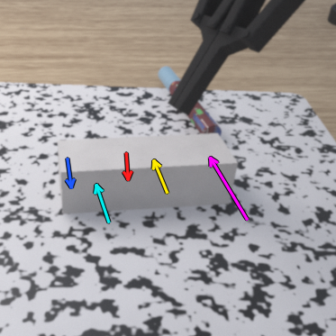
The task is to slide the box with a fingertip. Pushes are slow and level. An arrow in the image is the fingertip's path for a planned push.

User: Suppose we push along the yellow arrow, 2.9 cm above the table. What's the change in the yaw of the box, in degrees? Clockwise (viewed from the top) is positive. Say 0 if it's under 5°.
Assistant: -19
